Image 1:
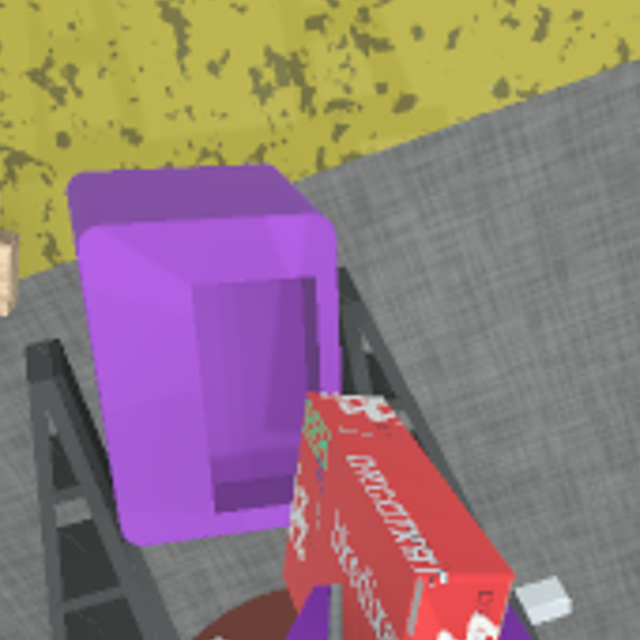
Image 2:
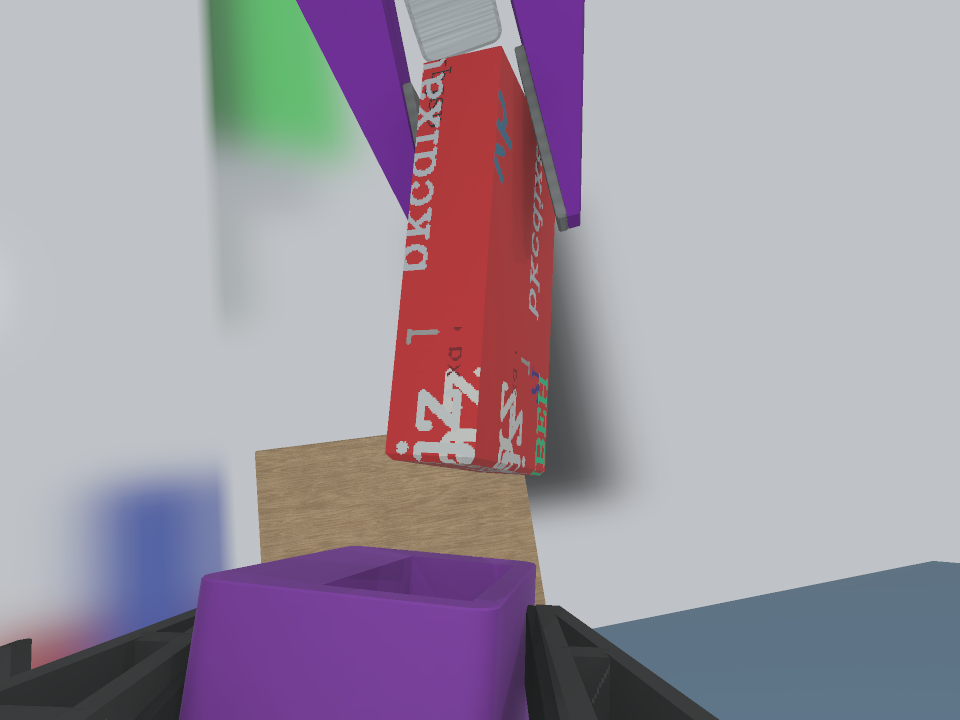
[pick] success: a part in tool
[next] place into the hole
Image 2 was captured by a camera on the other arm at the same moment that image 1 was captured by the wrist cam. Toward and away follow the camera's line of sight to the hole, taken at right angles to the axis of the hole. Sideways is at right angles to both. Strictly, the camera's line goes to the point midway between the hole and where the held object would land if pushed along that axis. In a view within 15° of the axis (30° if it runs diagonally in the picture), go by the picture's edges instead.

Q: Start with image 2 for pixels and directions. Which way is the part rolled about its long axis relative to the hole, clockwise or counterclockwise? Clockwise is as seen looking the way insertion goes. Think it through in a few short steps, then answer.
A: Across its tip, its midline runs from [442, 467] to [510, 470]
Matched to the hole, that would run from [440, 466] to [511, 471]
So it's rolled about 10° clockwise
Final answer: clockwise
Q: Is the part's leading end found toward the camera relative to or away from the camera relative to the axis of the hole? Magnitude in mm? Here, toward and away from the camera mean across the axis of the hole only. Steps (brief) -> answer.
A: Image 2: tip at [475, 468], hole at [435, 573]
Image 1: tip at [329, 487], hole at [263, 400]
Let g be the gap along the axis, d the offset away from image 2's camera, and s the offset to the right in image 2
s ≈ 5.0 mm
In image 2 it looks 14.6 mm out along the axis: 0.99 g + 0.13 d = 14.6
In image 1 it looks 17.0 mm out along the axis: 0.39 g - 0.91 d + 0.14 s = 17.0
Solving: g = 16.2 mm, d = -11.0 mm
Final answer: toward, 11.0 mm
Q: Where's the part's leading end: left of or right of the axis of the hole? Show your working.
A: Tip at [475, 468], hole at [435, 573]
Gap along the axis ≈ 16.2 mm
Pushed straight in, it lands at [468, 586]
Its miss has a component of 33.6 px right
Scale that way ≈ 6.73 px/mm
Offset = 33.6 / 6.73 = 5.0 mm
Final answer: right
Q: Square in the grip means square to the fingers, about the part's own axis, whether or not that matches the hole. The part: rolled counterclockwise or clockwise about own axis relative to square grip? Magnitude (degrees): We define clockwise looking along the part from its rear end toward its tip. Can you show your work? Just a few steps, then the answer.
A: Across its tip, its midline runs from [442, 467] to [510, 470]
Square in the fingers, that would run from [440, 466] to [511, 471]
So it's rolled about 9° clockwise
Final answer: clockwise, 9 degrees
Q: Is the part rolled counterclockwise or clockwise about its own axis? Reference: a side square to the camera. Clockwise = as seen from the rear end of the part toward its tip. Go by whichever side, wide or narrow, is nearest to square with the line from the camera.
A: clockwise
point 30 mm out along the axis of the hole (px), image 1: [300, 474]
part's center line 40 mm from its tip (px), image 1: [399, 615]
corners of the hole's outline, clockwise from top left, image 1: [190, 285], [316, 276], [325, 499], [214, 513]
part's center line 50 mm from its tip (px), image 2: [495, 160]
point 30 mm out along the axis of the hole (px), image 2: [449, 385]
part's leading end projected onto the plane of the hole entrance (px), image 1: [308, 447]
